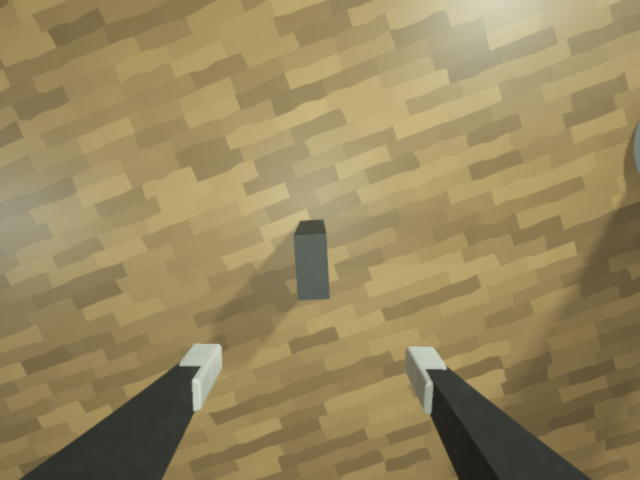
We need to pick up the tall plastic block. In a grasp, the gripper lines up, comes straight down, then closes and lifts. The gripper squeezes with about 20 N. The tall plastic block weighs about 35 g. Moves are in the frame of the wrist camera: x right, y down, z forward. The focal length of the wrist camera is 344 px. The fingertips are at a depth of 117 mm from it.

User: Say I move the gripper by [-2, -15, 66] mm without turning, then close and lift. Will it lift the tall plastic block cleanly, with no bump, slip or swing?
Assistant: Yes
